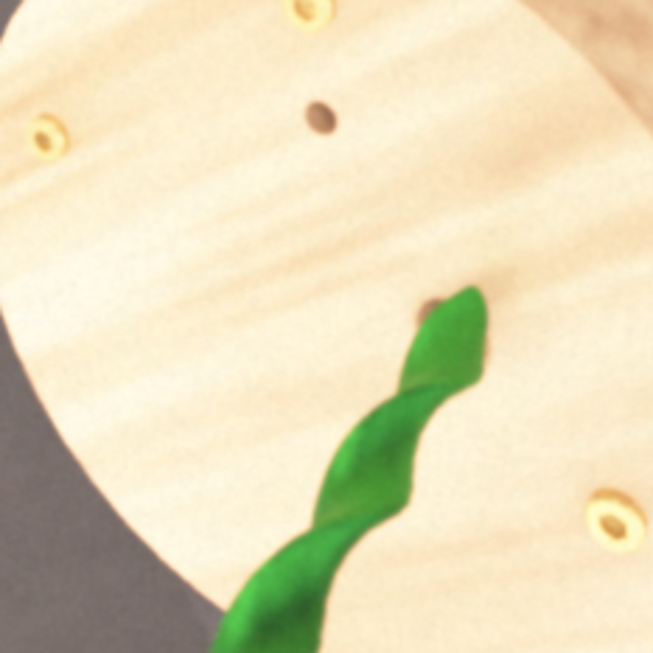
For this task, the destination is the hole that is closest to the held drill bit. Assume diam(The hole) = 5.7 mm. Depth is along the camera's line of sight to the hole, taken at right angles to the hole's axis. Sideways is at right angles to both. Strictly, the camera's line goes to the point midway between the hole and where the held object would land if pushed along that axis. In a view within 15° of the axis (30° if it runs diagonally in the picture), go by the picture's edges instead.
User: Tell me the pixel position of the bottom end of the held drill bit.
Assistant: [473, 316]

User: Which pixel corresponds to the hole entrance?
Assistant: [449, 337]

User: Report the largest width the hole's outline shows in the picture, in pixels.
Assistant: 86 px

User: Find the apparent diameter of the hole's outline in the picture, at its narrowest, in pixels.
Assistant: 60 px

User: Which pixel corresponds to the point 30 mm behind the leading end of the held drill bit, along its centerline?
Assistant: [283, 618]

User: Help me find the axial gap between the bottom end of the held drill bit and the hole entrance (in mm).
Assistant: 1.3 mm

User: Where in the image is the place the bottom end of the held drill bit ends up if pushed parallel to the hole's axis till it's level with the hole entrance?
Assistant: [479, 307]

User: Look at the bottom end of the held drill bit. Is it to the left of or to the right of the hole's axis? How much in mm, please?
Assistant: Right, 0.6 mm

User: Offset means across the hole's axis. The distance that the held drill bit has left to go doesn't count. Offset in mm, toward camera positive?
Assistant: 3.9 mm

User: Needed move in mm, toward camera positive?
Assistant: -3.9 mm
